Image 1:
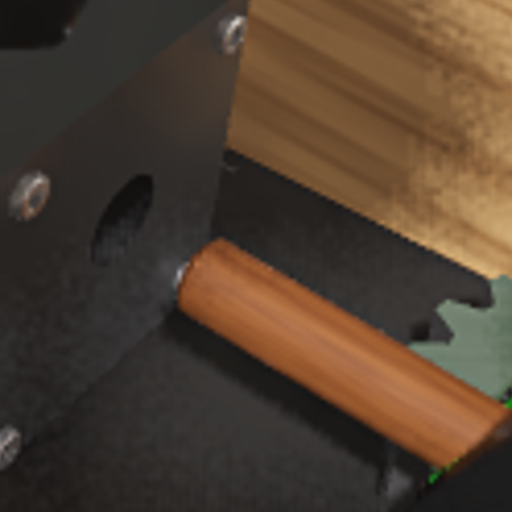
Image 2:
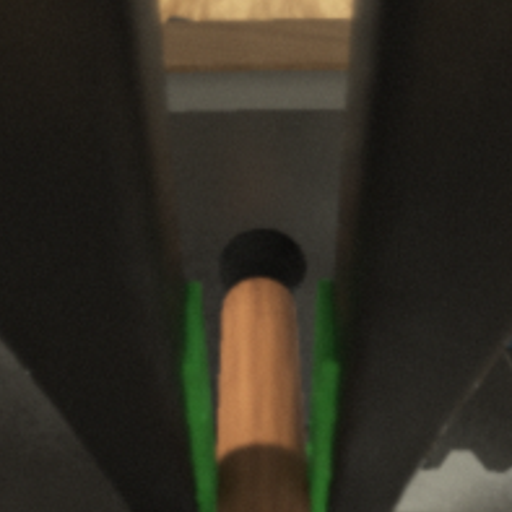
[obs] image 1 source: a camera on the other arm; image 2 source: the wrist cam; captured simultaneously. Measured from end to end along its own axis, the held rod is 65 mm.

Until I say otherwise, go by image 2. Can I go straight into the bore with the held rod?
Yes. It's lined up and straight, so guide it straight in.
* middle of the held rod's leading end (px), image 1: (196, 271)
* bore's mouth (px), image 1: (122, 220)
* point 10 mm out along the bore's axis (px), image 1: (184, 258)
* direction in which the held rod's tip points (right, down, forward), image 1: [-0.75, -0.43, 0.50]
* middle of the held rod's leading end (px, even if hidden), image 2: (259, 307)
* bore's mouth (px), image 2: (262, 268)
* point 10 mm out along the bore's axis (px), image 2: (262, 297)
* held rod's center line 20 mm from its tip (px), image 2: (260, 377)
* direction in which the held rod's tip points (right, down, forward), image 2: [-0.06, -0.63, 0.78]
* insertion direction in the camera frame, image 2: [-0.06, -0.63, 0.78]
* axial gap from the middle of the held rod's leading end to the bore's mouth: 12 mm
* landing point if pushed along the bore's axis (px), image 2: (258, 270)
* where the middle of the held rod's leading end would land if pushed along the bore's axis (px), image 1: (119, 225)
